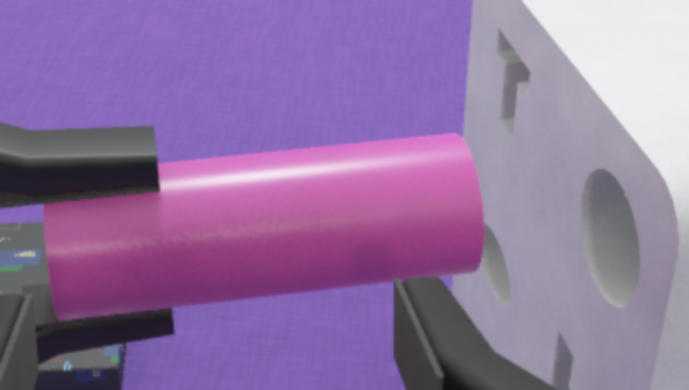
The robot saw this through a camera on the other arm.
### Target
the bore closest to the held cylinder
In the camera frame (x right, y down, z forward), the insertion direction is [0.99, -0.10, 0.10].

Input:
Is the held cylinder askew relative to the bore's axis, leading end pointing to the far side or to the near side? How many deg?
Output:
0 degrees
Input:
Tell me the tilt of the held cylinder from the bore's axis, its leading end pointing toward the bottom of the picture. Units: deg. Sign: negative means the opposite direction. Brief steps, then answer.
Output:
Leading end at (462, 202)
50 mm back along its center line: (226, 228)
If it were straight, that would be at (226, 228)
The difference has a component of 0.0 px toward the bottom of the picture
At about 4.89 px/mm, that's 0.0 / 4.89 = 0.0 mm
Its back end leans asin(0.0 / 50) = 0° that way
=> 0
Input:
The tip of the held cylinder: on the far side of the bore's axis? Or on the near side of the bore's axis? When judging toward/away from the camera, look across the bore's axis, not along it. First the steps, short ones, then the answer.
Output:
Leading end at (462, 202), bore at (608, 237)
Gap along the axis ≈ 32.1 mm
Pushed straight in, it lands at (608, 186)
Its miss has a component of 7.8 px to the near side
Scale that way ≈ 1.87 px/mm
Offset = 7.8 / 1.87 = 4.2 mm
=> near side
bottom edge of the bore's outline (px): (619, 306)
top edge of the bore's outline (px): (597, 168)
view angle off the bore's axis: 68 degrees
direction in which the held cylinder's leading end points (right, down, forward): [0.99, -0.10, 0.10]
